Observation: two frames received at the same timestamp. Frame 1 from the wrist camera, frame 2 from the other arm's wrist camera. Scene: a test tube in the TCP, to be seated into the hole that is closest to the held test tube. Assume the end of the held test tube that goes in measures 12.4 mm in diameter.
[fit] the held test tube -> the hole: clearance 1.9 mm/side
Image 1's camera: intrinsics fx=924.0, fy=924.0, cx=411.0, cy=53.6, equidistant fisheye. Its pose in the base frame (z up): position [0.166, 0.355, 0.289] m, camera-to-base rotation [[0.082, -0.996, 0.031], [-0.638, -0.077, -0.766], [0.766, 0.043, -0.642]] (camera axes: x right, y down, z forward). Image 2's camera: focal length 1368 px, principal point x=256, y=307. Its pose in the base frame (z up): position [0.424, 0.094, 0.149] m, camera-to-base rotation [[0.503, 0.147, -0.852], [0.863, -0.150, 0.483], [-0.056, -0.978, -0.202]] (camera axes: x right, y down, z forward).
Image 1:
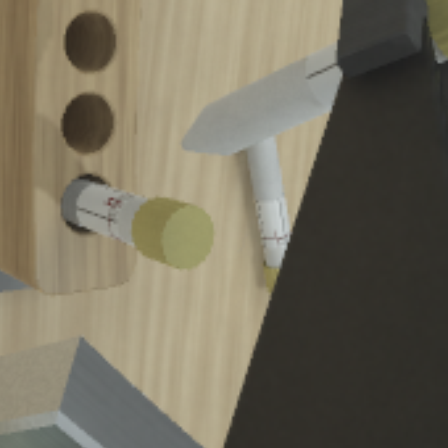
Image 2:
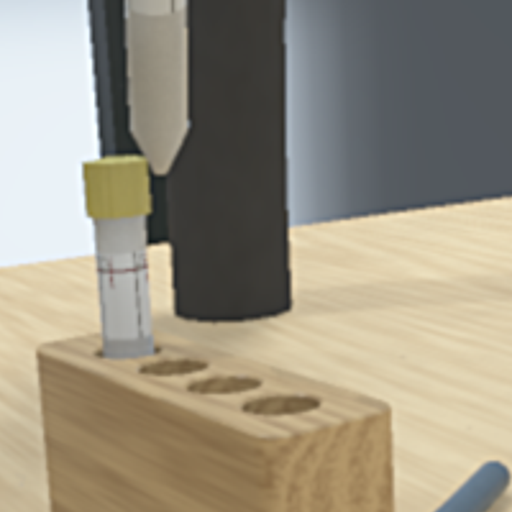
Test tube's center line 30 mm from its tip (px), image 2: x=157, y=50
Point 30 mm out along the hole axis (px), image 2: x=164, y=237
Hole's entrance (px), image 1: x=89, y=123
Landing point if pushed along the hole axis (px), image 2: x=174, y=365
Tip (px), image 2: x=160, y=170
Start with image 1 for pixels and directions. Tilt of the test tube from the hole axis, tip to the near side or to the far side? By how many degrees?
Near side, 6.8°
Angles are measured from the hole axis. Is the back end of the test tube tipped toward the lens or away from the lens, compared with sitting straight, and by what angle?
Away from the lens, 6.8°
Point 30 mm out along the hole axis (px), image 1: x=150, y=136
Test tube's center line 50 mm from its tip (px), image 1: x=359, y=64
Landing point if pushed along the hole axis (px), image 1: x=88, y=124
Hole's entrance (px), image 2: x=173, y=366
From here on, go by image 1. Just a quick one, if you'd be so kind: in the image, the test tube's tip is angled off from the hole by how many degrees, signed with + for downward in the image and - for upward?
+26.4°
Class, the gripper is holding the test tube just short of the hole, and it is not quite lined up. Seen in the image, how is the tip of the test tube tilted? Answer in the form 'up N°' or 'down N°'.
down 26.4°
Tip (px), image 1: x=185, y=144
